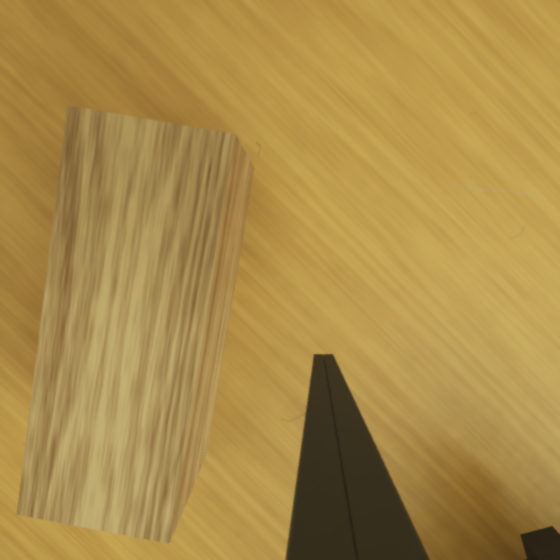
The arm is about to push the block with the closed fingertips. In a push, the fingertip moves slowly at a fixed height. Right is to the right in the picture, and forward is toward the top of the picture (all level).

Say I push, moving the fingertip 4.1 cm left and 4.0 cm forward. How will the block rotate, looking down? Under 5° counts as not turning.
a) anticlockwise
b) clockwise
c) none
a

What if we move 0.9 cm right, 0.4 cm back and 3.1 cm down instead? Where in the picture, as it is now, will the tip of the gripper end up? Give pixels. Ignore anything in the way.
(343, 355)

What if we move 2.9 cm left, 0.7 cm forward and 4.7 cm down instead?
(243, 317)

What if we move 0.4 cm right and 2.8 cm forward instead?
(337, 276)
